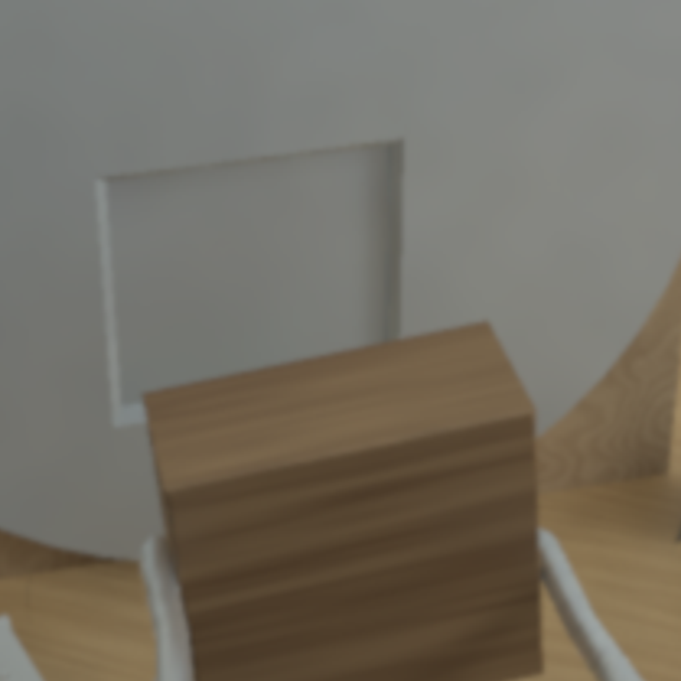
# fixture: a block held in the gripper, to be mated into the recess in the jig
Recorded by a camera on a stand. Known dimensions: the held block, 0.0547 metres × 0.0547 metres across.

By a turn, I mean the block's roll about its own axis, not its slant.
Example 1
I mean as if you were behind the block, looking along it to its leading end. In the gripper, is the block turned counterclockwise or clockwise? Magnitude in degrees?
15° counterclockwise
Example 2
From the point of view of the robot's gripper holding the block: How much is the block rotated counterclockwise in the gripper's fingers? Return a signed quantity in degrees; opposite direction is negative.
15
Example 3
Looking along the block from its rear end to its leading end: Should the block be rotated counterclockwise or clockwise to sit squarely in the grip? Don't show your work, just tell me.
Clockwise
